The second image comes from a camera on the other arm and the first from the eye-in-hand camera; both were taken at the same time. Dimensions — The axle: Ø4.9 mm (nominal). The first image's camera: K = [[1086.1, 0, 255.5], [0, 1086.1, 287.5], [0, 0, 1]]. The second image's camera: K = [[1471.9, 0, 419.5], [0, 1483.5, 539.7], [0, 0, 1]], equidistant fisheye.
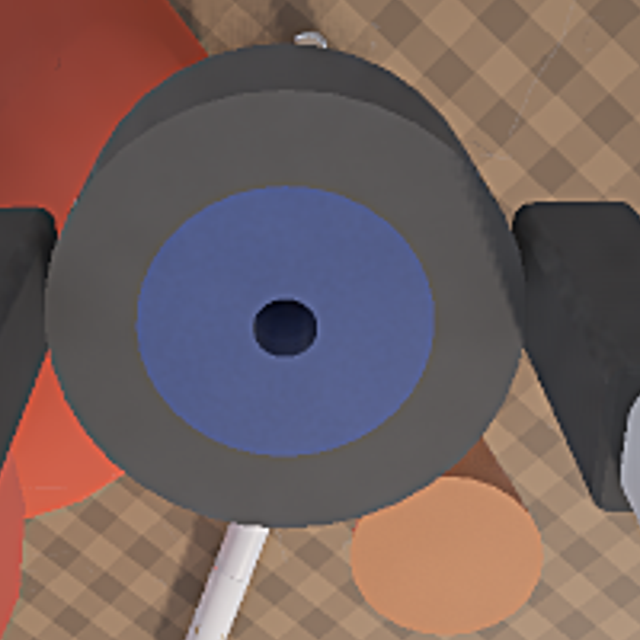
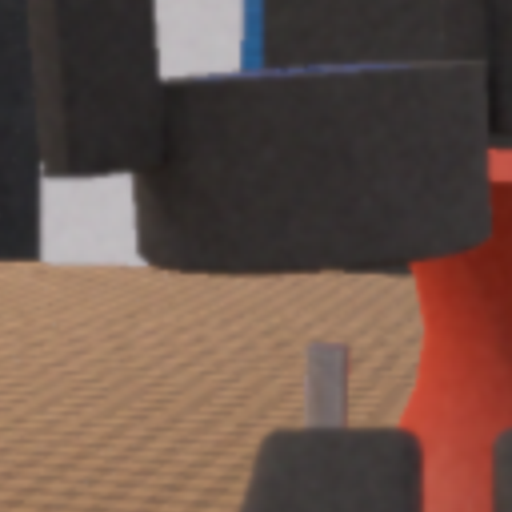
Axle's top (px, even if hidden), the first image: [273, 205]
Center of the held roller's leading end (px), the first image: [282, 243]
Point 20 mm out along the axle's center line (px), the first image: [256, 276]
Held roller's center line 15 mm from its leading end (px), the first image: [284, 308]
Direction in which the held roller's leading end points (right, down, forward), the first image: [0.01, -0.39, 0.92]
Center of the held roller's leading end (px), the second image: [314, 246]
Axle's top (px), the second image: [327, 346]
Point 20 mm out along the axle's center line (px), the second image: [330, 162]
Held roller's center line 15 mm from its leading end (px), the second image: [307, 106]
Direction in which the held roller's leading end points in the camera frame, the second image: [0.04, 0.94, 0.34]
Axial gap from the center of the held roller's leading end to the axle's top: 11.0 mm
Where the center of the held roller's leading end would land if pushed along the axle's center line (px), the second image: [313, 347]
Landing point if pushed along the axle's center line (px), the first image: [289, 207]

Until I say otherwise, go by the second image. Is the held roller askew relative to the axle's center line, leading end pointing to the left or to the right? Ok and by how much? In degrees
Right, 4°

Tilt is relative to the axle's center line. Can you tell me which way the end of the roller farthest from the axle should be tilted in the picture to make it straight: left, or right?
Right

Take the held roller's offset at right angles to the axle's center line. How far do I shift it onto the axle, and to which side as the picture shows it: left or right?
1.5 mm to the right

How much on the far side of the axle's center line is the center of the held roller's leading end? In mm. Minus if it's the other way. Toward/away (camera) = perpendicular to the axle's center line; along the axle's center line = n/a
-0.6

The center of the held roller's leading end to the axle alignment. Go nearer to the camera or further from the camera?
Further

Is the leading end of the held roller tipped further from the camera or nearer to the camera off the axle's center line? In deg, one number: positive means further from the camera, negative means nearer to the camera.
1
